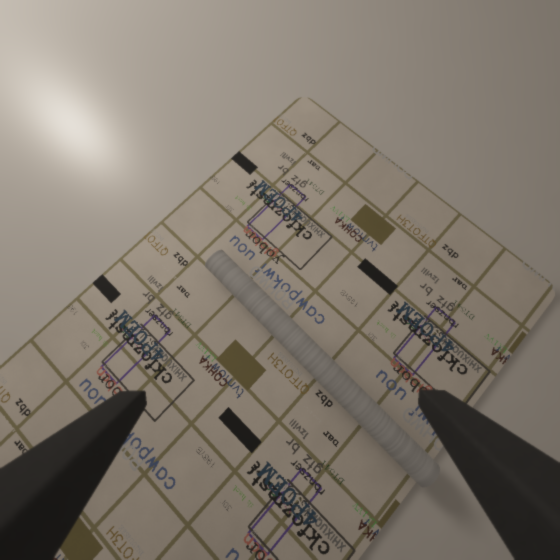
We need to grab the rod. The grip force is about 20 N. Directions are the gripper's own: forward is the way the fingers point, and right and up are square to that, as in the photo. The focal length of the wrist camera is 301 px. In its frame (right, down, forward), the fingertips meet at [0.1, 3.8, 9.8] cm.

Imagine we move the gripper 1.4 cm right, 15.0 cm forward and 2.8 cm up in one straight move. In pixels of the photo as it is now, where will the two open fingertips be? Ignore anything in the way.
[243, 255] and [354, 255]

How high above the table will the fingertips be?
0.1 cm

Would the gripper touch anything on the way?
Yes.
